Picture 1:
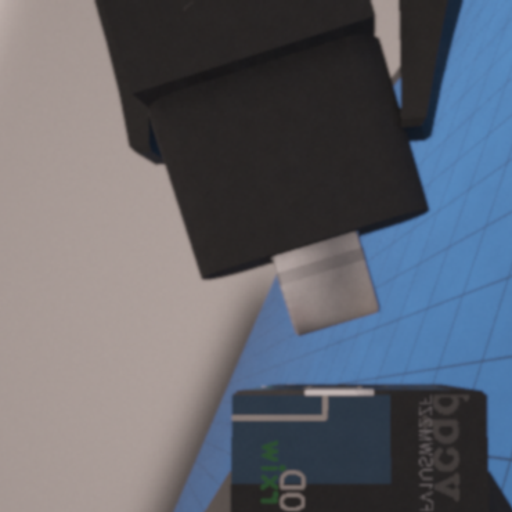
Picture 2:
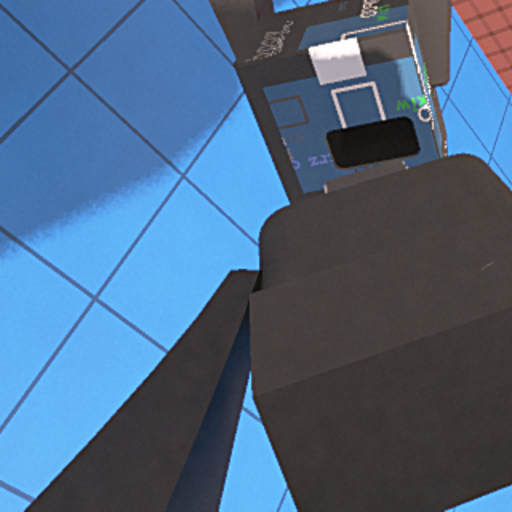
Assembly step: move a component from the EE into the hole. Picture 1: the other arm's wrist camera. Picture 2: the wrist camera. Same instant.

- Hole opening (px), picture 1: (333, 386)
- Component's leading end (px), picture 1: (339, 323)
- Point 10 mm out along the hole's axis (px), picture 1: (334, 330)
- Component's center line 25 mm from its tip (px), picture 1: (299, 191)
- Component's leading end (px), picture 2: (366, 185)
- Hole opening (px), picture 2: (372, 143)
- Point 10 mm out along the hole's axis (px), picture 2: (369, 170)
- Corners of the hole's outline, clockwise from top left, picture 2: (324, 133), (410, 116), (420, 154), (337, 170)
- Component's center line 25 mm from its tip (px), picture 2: (393, 246)
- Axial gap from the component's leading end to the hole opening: 12 mm
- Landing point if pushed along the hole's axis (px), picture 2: (371, 154)
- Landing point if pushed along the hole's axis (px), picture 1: (339, 385)
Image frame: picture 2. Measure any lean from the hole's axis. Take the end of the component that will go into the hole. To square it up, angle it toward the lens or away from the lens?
Toward the lens
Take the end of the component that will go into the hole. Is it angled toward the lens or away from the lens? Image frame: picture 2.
Away from the lens
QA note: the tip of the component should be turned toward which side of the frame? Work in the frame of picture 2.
Right
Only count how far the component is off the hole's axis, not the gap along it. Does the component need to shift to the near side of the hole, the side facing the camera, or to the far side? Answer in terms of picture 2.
near
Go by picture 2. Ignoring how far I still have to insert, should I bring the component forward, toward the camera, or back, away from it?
I should bring it forward.
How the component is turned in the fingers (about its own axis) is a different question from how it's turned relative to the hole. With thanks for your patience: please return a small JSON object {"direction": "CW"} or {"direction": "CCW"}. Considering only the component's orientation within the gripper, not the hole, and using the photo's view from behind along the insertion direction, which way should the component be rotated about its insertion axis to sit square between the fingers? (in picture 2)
{"direction": "CW"}
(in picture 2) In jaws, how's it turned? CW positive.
-13°
